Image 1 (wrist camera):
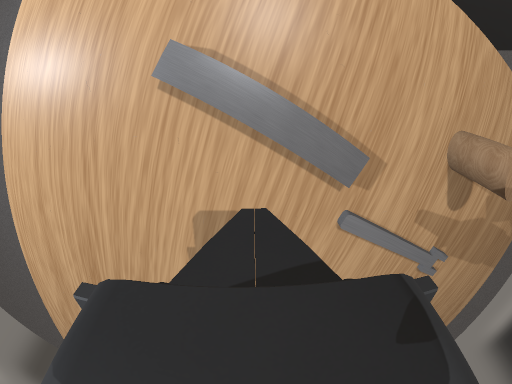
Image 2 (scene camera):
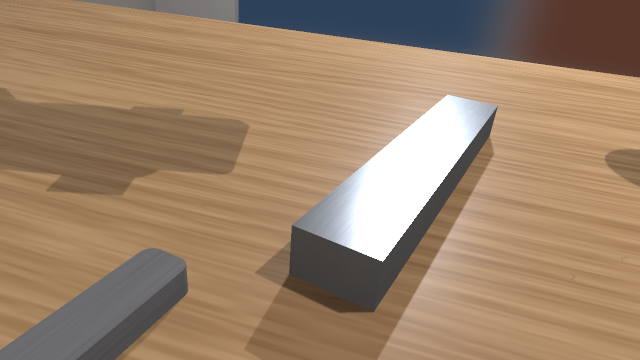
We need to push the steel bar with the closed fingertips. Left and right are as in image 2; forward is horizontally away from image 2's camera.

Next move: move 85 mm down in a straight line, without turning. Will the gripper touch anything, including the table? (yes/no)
no
